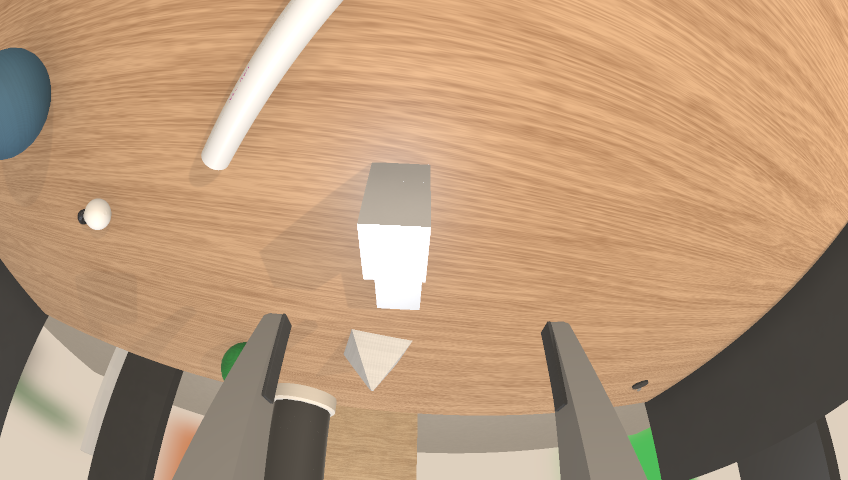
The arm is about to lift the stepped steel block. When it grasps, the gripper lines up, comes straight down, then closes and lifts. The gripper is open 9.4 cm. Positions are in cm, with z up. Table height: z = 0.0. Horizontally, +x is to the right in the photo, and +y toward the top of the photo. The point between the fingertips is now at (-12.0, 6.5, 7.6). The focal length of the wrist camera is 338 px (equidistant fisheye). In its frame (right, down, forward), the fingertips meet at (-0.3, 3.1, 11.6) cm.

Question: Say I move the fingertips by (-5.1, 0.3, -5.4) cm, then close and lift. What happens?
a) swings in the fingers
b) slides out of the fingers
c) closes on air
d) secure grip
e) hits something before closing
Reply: e

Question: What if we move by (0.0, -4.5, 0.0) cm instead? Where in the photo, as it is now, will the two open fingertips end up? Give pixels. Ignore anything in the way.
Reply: (319, 368) and (516, 374)

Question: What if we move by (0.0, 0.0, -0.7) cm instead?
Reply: (293, 303) and (540, 310)

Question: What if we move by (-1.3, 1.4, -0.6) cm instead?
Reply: (250, 282) and (515, 292)

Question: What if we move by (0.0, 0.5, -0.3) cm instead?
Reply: (286, 305) and (546, 312)

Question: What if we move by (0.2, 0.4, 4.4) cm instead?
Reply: (260, 433) and (575, 440)

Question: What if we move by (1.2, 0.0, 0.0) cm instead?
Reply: (320, 321) and (573, 324)

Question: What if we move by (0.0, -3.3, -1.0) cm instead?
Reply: (316, 339) and (519, 344)

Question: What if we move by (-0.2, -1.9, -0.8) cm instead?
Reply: (304, 326) and (523, 333)
